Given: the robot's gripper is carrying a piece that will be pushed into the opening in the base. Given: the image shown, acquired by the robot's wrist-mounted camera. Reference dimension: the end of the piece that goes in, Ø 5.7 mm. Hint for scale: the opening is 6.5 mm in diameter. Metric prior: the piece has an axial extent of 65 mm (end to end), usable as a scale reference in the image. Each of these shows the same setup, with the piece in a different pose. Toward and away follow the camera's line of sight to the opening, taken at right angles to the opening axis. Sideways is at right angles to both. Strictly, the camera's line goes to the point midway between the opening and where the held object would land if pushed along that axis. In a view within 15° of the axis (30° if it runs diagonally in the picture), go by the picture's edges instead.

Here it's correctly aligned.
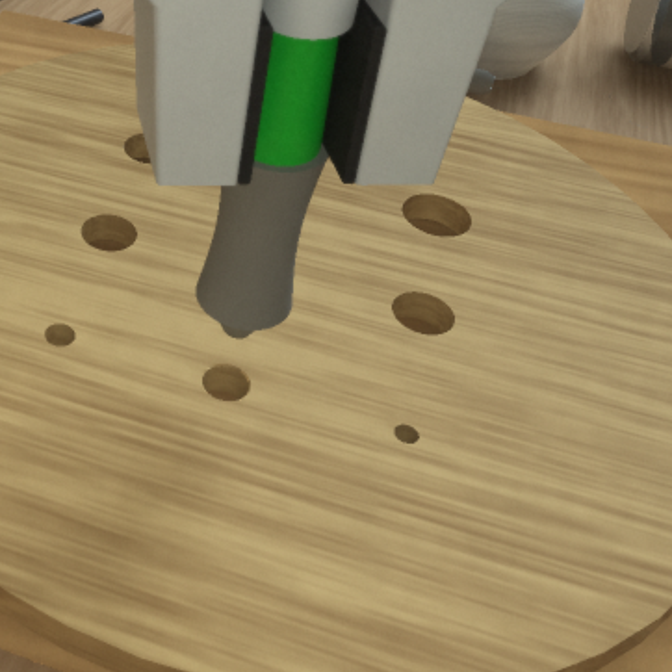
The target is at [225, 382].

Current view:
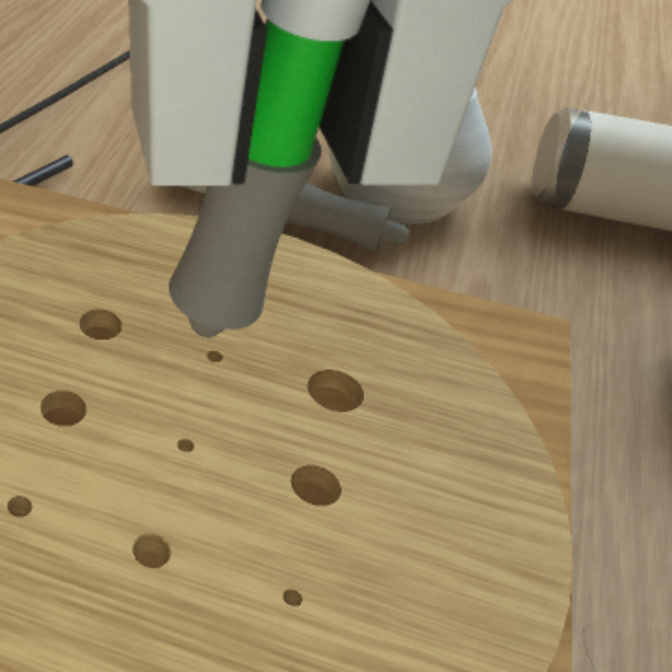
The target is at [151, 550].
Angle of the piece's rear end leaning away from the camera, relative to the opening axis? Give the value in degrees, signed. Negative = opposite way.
+2
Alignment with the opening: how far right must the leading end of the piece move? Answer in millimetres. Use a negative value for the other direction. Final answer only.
-2.1
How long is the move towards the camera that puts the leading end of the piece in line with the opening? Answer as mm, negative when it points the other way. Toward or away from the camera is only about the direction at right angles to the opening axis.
-6.6
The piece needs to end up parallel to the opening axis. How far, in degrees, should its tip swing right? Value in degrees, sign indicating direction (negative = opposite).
+6
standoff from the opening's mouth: 63.0 mm

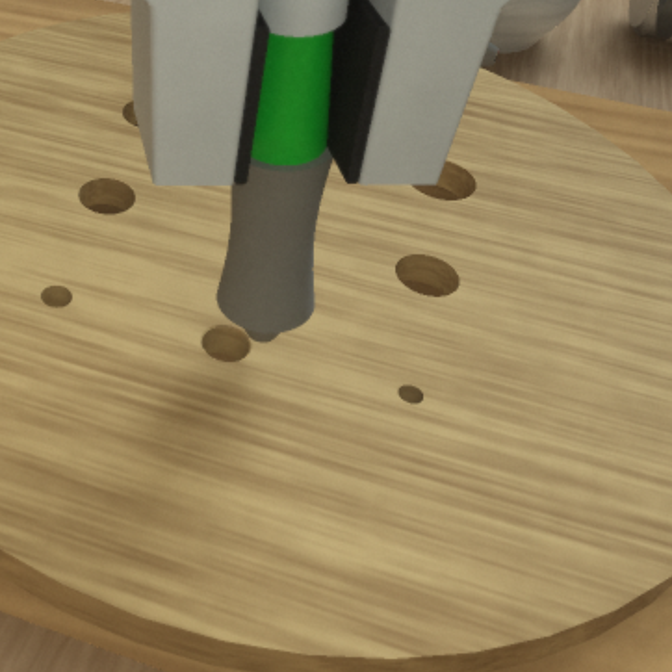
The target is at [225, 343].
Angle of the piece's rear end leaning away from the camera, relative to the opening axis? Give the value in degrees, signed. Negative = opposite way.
0
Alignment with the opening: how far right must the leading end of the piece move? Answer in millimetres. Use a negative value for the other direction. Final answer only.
-4.3
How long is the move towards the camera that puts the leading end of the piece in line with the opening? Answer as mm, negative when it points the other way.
-0.7
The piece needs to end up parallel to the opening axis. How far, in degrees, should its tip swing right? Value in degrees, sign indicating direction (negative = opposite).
-5
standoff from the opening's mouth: 4.2 mm

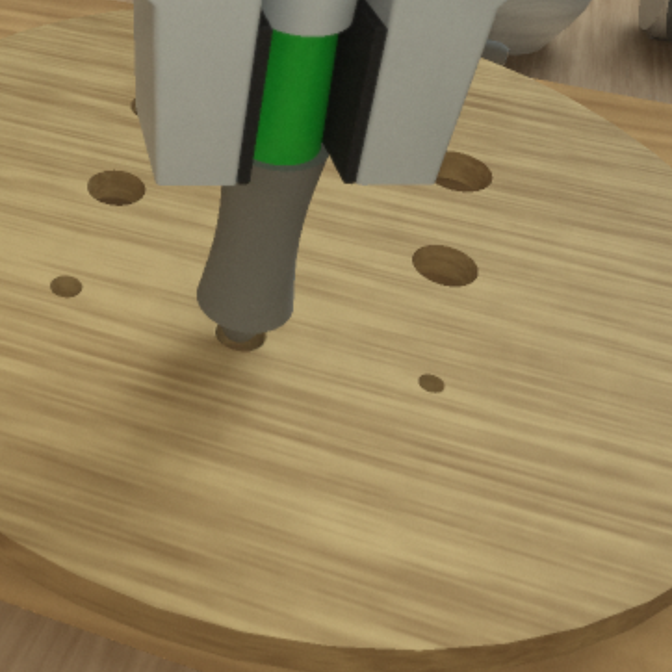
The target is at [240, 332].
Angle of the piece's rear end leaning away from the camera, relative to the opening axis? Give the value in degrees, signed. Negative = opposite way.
0
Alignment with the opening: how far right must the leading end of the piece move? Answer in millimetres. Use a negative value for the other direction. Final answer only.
+0.3
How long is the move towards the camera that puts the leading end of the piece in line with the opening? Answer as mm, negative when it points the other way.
-0.2
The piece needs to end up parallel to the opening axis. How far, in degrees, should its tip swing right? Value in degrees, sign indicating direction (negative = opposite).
0
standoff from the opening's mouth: 0.1 mm

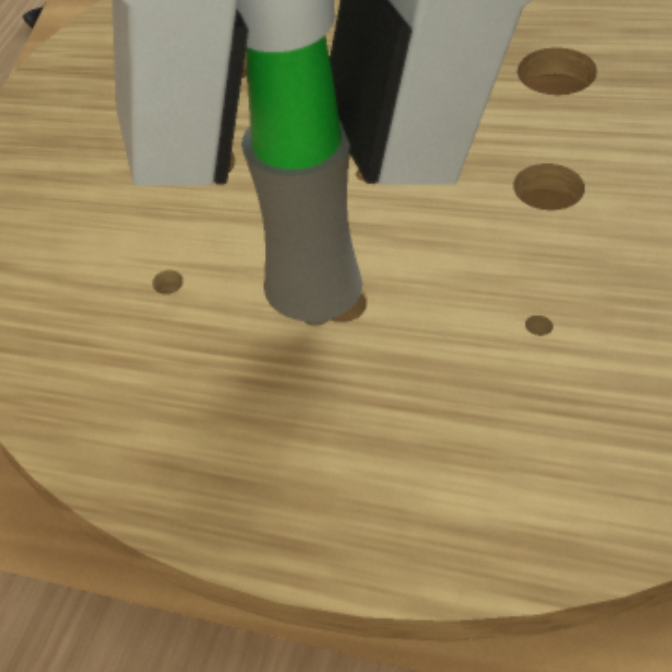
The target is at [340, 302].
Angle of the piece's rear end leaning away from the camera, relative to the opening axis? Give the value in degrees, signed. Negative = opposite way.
+3
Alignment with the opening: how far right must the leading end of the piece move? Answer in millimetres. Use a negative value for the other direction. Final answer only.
+3.4
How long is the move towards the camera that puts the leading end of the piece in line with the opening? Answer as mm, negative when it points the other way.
-3.7
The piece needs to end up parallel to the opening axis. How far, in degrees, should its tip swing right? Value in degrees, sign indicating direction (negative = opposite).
-1
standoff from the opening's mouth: 2.3 mm

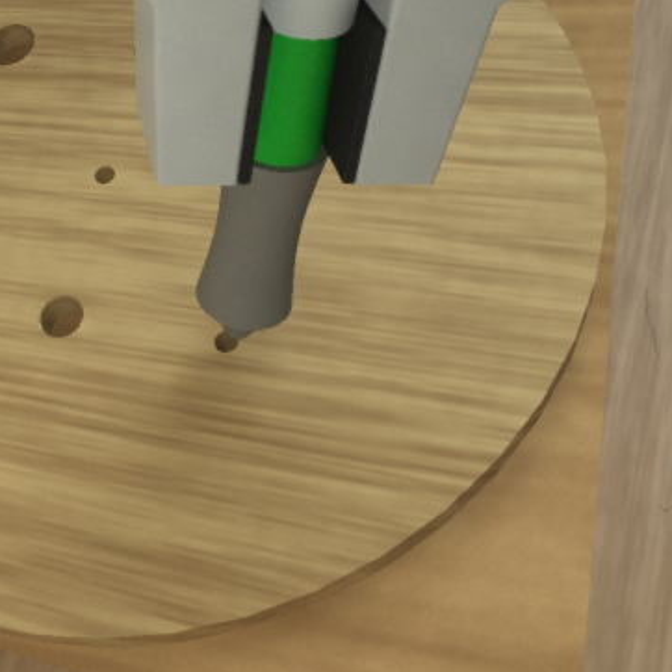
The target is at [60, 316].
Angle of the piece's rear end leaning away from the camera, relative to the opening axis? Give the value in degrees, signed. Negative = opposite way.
+10
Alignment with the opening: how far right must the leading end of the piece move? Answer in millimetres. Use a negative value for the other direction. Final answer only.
-21.0
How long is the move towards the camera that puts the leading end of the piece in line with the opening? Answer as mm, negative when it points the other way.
-15.8
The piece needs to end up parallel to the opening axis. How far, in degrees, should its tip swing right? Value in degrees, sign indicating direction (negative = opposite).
+24
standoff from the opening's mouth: 2.5 mm

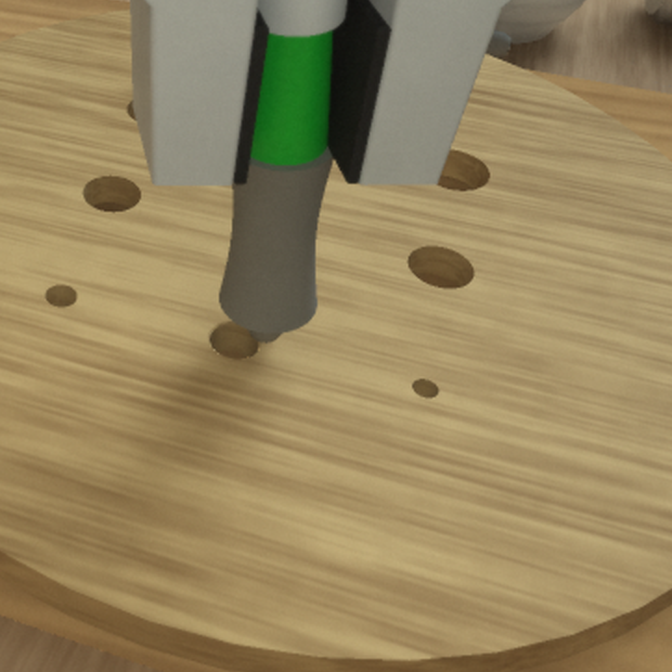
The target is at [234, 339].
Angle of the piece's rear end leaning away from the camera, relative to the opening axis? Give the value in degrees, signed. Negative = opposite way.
0
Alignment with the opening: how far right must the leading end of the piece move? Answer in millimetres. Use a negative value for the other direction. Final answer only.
-3.7
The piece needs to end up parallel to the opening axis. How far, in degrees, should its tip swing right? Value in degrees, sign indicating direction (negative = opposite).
-4
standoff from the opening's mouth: 1.4 mm

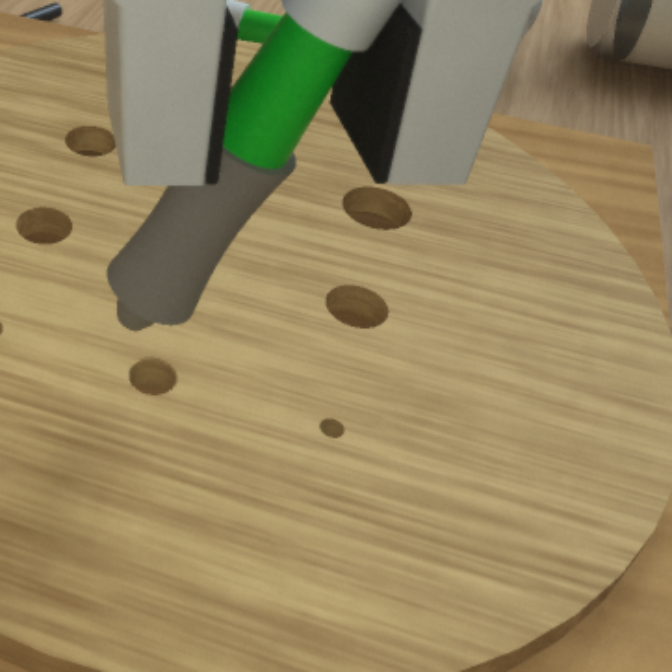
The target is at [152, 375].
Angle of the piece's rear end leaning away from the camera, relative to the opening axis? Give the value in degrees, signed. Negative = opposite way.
+5
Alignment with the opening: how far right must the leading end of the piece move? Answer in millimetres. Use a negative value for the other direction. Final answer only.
+3.9
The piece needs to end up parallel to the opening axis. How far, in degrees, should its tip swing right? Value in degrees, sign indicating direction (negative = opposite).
+20
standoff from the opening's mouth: 10.8 mm
